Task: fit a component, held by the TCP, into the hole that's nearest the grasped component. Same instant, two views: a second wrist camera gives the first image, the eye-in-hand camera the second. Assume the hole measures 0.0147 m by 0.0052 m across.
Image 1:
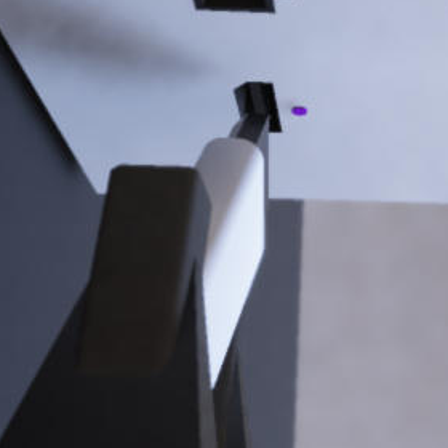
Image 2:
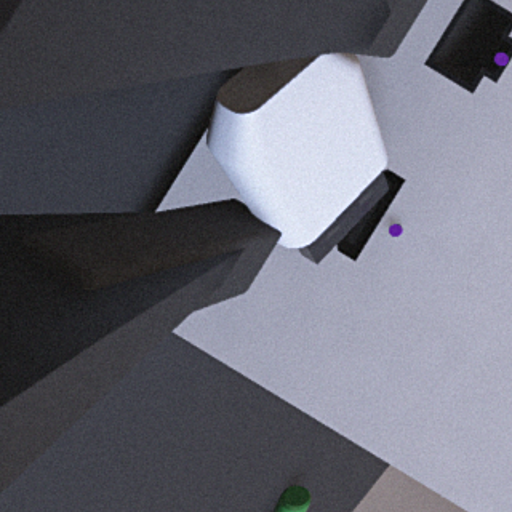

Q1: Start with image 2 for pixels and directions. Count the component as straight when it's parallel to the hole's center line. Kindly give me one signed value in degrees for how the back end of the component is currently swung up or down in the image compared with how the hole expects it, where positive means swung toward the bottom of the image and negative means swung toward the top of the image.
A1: -26°

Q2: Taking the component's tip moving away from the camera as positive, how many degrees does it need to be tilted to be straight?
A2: -23°
